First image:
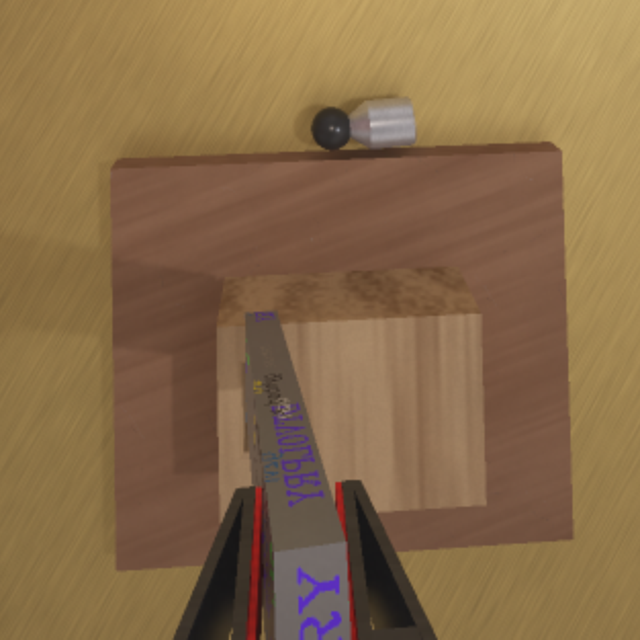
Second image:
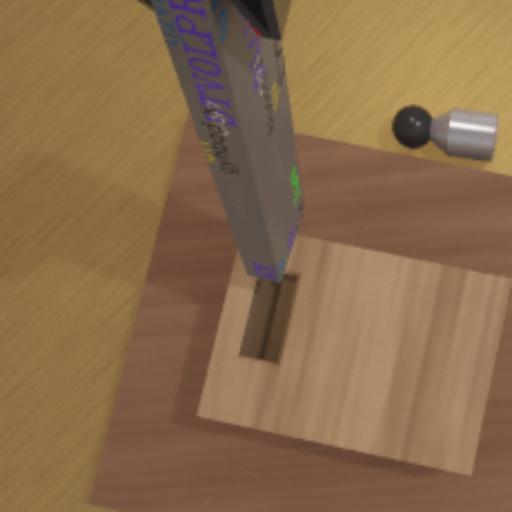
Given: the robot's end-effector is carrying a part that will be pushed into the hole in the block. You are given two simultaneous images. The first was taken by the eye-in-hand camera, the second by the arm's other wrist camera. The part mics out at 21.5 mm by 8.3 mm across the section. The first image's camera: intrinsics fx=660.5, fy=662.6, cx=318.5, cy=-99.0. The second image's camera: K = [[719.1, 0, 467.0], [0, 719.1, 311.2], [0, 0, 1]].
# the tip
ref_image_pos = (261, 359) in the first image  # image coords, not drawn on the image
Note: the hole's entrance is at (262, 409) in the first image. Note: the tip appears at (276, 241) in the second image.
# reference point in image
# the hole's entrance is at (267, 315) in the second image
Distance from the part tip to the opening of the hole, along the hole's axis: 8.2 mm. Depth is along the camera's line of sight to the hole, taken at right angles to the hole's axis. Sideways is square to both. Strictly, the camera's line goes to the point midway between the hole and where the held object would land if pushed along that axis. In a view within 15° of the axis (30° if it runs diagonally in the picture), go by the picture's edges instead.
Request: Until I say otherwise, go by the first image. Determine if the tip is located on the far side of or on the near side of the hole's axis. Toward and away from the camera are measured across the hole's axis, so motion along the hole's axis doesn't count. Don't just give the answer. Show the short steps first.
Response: The first image: tip at (261, 359), hole at (262, 409)
The second image: tip at (276, 241), hole at (267, 315)
Let g be the gap along the axis, d the offset away from the first image's camera, and s the offset to the right in the first image
s ≈ -0.8 mm
In the first image it looks -10.1 mm out along the axis: 0.59 g + 0.81 d = -10.1
In the second image it looks -18.5 mm across the axis (down is positive): 1.0 d - 0.02 s = -18.5
Solving: g = 8.3 mm, d = -18.5 mm
Final answer: Near side

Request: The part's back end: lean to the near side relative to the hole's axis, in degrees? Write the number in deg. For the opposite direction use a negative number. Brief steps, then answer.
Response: Tip at (261, 359)
50 mm back along its center line: (276, 447)
If it were straight, that would be at (251, 544)
The difference has a component of 85.5 px to the near side
At about 5.59 px/mm, that's 85.5 / 5.59 = 15.3 mm
Its back end leans asin(15.3 / 50) = 18° that way, so its tip points to the far side
Final answer: 18

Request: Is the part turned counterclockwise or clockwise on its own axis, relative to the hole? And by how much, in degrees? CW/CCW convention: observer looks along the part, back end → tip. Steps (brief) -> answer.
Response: Across its tip, its midline runs from (245, 361) to (277, 357)
Matched to the hole, that would run from (245, 361) to (277, 357)
So it's rolled about 0°
Final answer: 0°

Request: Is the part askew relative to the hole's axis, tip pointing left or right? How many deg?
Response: Left, 4°
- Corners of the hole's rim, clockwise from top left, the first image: (241, 365), (280, 363), (282, 453), (243, 455)
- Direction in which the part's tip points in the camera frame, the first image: [-0.14, 0.32, 0.94]
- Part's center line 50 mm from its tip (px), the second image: (248, 119)
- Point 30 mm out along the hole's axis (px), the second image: (226, 302)
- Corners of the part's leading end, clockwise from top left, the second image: (272, 200), (305, 208), (280, 282), (247, 275)
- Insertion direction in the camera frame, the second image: [0.02, 0.10, 0.99]
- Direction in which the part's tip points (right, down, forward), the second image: [-0.14, 0.36, 0.92]
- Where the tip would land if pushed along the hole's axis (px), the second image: (285, 247)
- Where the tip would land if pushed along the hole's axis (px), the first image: (262, 339)
